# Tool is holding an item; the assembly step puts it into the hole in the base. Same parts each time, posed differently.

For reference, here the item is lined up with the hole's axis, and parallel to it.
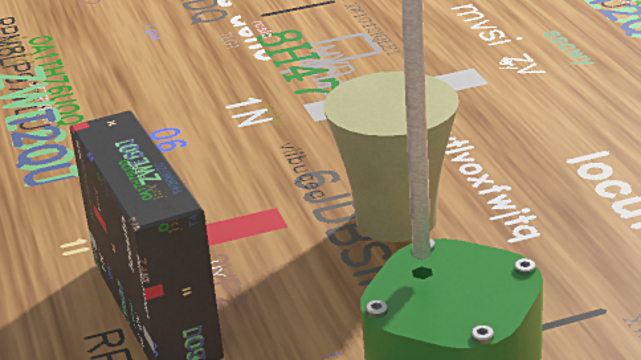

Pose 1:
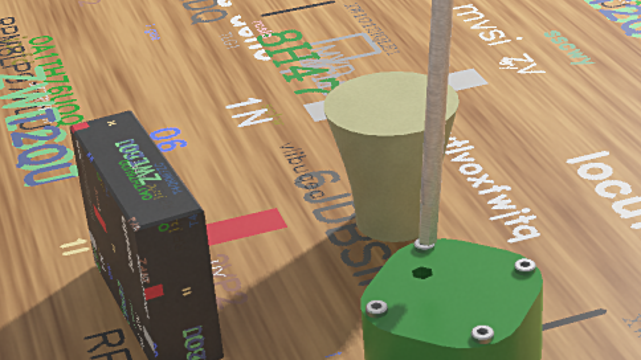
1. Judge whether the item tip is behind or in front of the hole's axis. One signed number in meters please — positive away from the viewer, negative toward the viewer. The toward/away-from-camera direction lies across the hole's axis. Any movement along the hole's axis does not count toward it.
-0.0006

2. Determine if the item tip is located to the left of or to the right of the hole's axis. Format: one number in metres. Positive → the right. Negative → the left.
0.0013

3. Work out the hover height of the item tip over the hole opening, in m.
0.0085

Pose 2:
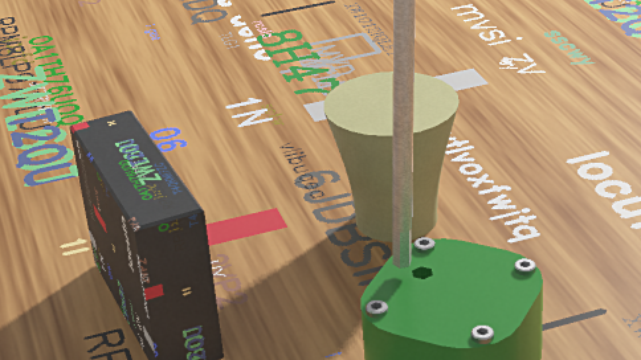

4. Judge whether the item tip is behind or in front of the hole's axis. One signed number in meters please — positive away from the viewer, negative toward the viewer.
0.0004

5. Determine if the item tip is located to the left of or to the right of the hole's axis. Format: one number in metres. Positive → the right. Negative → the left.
-0.0042

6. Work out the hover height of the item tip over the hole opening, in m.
0.0024

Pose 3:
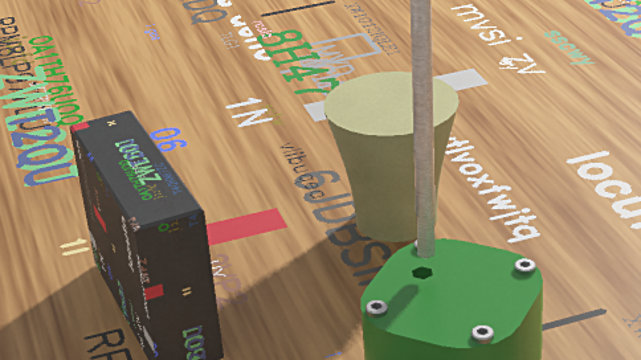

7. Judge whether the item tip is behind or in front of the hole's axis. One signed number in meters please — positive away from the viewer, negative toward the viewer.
0.0005

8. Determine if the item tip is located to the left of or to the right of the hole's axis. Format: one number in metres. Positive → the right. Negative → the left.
0.0010

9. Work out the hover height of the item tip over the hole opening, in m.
0.0044

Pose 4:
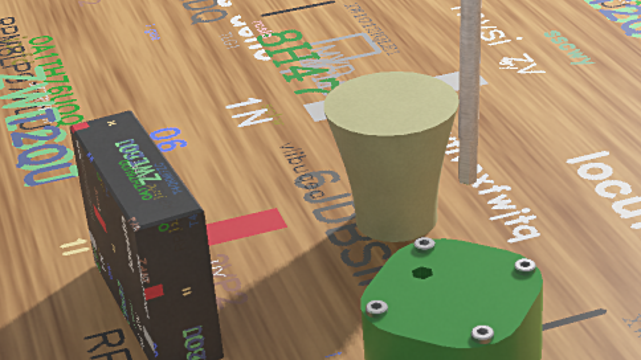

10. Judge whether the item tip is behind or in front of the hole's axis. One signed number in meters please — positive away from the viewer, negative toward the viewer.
-0.0001

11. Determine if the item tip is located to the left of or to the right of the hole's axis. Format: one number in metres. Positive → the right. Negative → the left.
0.0099

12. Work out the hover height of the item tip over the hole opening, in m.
0.0227

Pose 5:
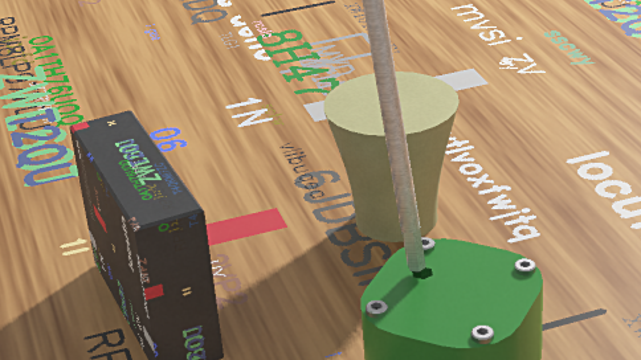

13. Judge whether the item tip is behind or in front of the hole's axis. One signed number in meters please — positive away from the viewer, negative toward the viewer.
-0.0003

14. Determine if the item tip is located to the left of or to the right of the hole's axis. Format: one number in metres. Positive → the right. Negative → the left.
-0.0011

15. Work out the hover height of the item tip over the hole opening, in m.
0.0016

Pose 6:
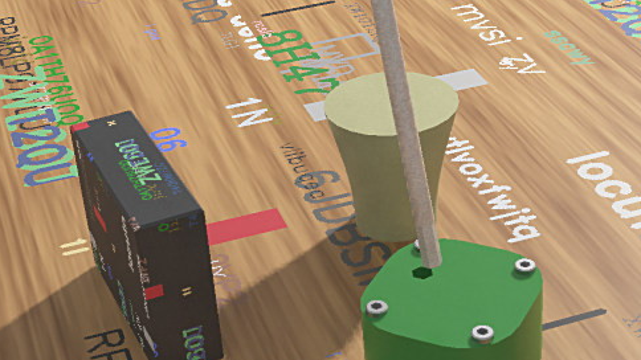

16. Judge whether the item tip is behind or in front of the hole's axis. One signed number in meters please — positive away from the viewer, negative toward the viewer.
-0.0108

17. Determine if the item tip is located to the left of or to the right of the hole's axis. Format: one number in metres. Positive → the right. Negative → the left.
0.0022

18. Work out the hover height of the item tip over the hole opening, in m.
0.0096

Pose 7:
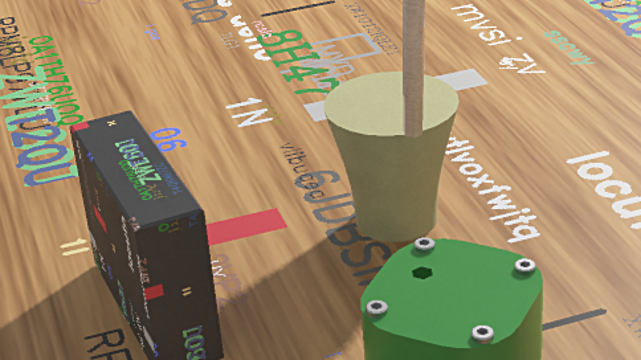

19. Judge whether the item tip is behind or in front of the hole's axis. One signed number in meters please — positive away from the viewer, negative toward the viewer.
-0.0012

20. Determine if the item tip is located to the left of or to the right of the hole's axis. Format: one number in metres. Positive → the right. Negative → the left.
-0.0008

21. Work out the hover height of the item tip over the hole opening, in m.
0.0349
